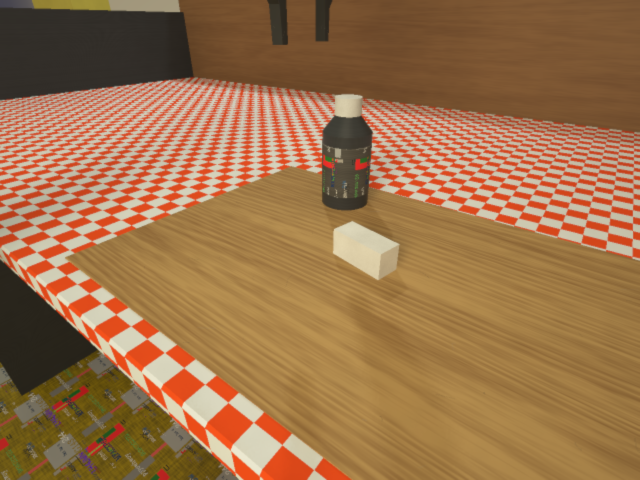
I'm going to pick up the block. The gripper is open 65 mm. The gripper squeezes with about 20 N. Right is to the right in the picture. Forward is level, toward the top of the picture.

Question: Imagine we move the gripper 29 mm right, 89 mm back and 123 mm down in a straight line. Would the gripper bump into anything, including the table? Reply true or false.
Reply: false
